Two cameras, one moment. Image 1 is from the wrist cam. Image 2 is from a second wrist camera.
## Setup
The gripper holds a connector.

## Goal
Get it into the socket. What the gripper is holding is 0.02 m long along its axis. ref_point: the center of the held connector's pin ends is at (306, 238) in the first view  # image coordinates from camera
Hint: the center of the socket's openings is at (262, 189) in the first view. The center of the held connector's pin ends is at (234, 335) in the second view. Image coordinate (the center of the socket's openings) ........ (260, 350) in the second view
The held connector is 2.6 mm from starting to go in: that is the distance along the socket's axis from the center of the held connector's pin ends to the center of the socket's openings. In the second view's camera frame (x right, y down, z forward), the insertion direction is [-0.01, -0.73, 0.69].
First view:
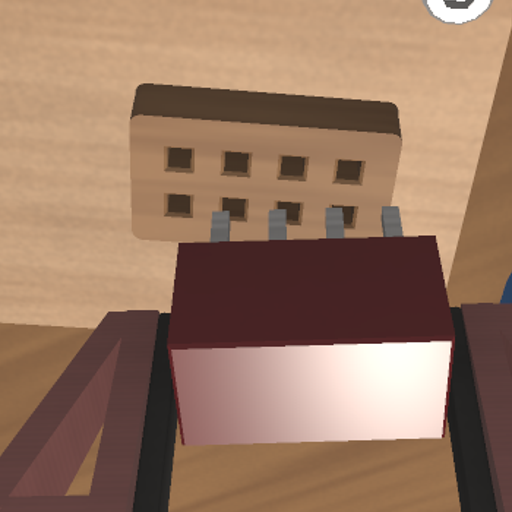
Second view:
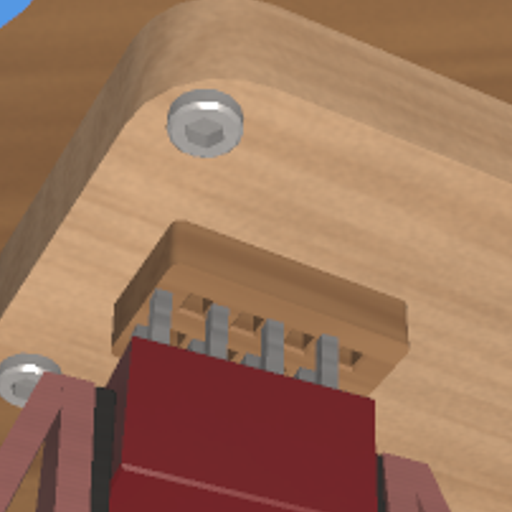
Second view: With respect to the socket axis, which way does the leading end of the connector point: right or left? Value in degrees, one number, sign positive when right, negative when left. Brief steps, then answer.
Leading end at (234, 335)
10 mm back along its center line: (230, 429)
If it were straight, that would be at (233, 427)
The difference has a component of 2.9 px left
At about 12.02 px/mm, that's 2.9 / 12.02 = 0.2 mm
Its back end leans asin(0.2 / 10) = 1° that way, so its leading end points right
Final answer: 1
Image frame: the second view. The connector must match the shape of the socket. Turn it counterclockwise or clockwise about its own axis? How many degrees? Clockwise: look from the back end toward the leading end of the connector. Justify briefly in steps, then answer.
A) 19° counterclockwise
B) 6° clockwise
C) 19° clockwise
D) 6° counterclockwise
Across its leading end, its midline runs from (143, 311) to (323, 359)
Matched to the socket, that would run from (147, 304) to (318, 365)
So it's rolled about 6° counterclockwise
Final answer: B
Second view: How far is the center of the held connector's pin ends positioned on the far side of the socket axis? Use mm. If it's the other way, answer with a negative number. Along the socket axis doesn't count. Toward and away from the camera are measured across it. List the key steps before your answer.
The second view: leading end at (234, 335), socket at (260, 350)
The first view: leading end at (306, 238), socket at (262, 189)
Let g be the gap along the axis, d the offset away from the second view's camera, and s the offset to the right in the second view
s ≈ -2.3 mm
In the second view it looks -1.3 mm out along the axis: 0.76 g + 0.65 d + 0.01 s = -1.3
In the first view it looks 4.3 mm out along the axis: 0.59 g - 0.73 d + 0.35 s = 4.3
Solving: g = 2.5 mm, d = -4.9 mm
Final answer: -4.9
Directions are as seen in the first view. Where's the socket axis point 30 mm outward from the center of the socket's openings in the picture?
(254, 442)
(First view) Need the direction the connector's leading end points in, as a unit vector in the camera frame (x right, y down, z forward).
[-0.03, -0.66, 0.75]
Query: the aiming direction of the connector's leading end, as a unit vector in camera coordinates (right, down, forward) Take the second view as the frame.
[0.02, -0.74, 0.67]
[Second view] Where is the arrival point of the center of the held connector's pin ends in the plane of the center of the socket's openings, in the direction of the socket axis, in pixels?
(235, 313)
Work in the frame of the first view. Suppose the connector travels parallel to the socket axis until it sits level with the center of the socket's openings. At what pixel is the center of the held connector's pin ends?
(305, 221)
